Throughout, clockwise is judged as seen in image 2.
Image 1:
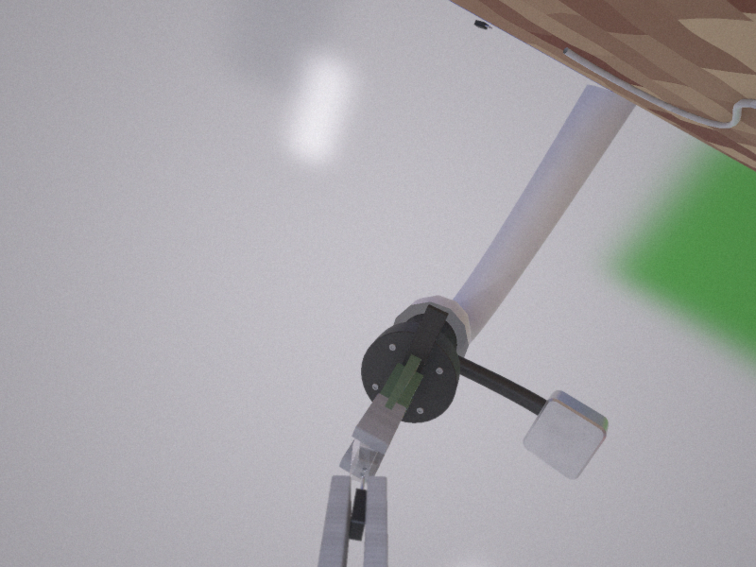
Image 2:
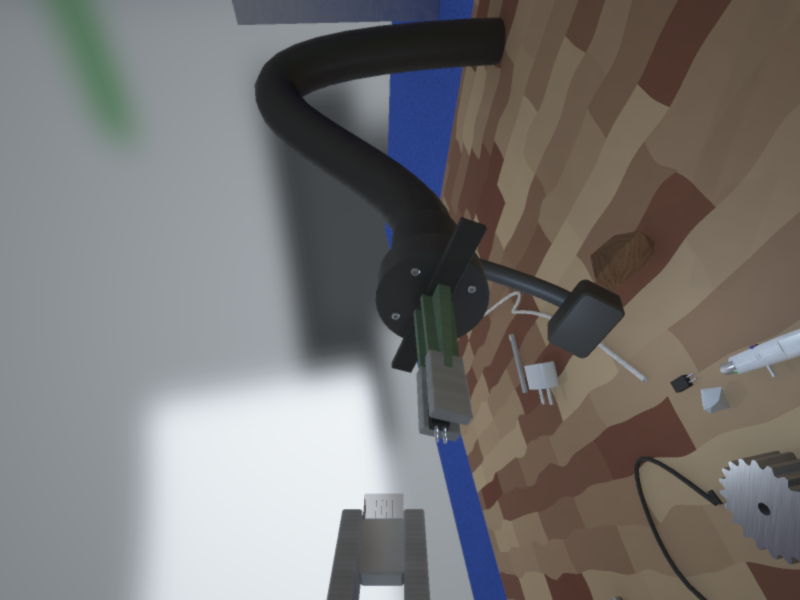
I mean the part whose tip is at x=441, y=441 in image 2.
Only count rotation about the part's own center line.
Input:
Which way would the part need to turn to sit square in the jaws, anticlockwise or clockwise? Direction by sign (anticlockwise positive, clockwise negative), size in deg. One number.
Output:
-8
